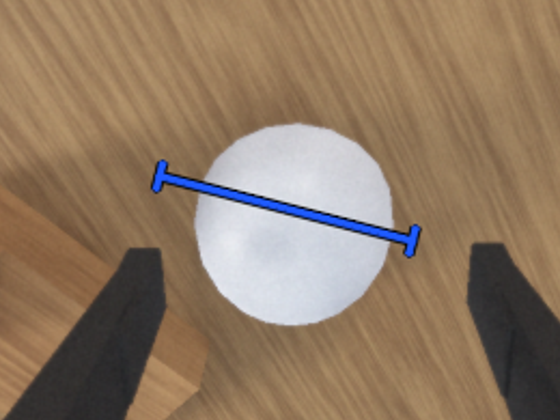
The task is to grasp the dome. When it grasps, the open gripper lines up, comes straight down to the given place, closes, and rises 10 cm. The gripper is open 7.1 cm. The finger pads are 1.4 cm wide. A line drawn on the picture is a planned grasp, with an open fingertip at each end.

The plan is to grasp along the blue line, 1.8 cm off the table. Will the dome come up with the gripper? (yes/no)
no
